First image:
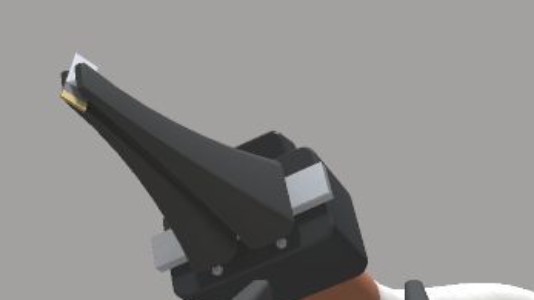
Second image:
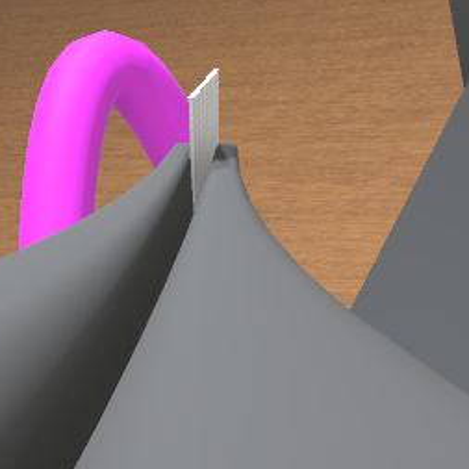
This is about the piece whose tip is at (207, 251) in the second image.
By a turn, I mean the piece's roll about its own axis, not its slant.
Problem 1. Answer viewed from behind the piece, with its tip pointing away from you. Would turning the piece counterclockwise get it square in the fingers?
yes
